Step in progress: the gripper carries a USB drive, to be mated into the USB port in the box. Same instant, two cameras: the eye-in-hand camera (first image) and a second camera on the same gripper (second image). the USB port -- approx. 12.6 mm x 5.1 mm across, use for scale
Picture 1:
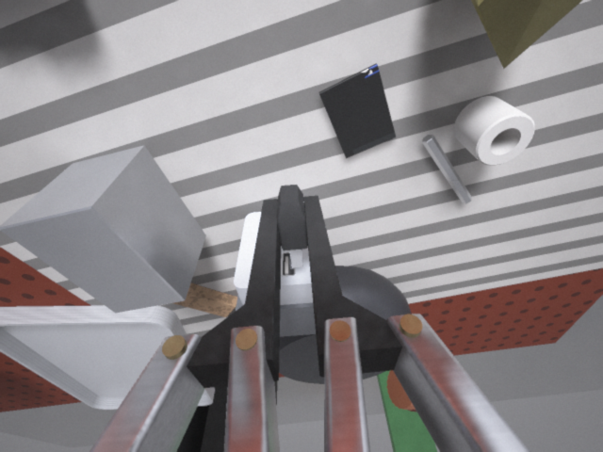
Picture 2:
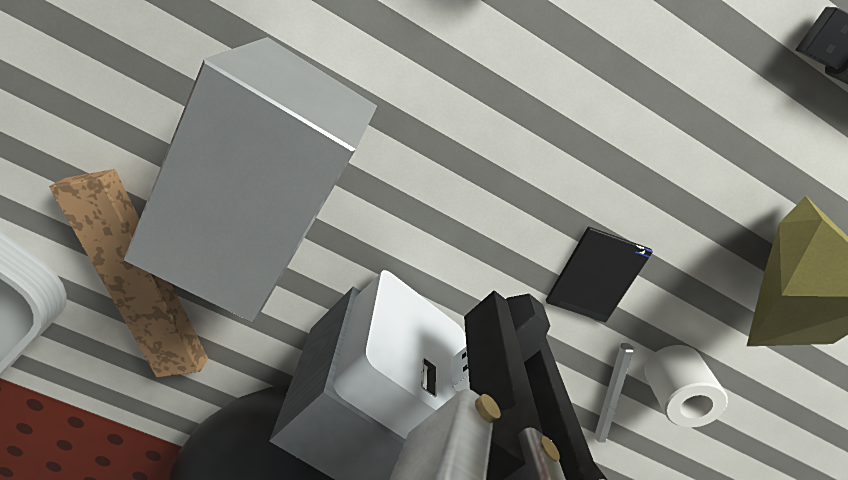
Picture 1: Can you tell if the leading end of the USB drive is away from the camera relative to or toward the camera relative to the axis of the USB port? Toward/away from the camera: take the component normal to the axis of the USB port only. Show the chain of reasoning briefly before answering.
Picture 1: tip at [297, 256], USB port at [288, 263]
Picture 2: tip at [456, 376], USB port at [429, 376]
Let g be the gap along the axis, d the offset away from picture 1's camera, and s the offset to the right in picture 1
s ≈ 4.1 mm
In picture 1 it looks 2.3 mm out along the axis: 0.65 g + 0.76 d - 0.02 s = 2.3
In picture 2 it looks 6.1 mm out along the axis: 0.86 g + 0.41 d + 0.31 s = 6.1
Solving: g = 7.0 mm, d = -2.8 mm
Final answer: toward

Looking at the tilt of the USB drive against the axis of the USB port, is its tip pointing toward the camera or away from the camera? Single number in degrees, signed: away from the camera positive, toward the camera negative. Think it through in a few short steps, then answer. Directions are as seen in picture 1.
If it were straight, the USB drive would be seen about 41° from end-on
It's seen about 42° from end-on
Its back end leans 42 - 41 = 1° away from the camera, so its tip points toward the camera
Final answer: -1

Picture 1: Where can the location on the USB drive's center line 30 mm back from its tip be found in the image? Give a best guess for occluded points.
[289, 197]

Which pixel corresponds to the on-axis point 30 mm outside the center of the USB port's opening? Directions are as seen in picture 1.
[280, 211]

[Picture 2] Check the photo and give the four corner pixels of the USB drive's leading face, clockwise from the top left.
[450, 358], [461, 366], [463, 396], [451, 388]

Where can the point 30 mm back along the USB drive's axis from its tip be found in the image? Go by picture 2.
[533, 313]

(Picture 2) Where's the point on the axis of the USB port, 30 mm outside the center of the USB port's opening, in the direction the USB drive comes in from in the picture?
[502, 316]

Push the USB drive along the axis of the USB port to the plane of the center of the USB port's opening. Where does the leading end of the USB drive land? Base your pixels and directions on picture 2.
[440, 390]

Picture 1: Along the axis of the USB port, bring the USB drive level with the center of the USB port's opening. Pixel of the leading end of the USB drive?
[298, 267]

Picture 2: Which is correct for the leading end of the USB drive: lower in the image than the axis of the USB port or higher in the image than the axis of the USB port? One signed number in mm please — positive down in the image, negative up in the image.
5.0

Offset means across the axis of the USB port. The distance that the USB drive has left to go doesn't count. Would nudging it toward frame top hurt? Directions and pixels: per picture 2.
No
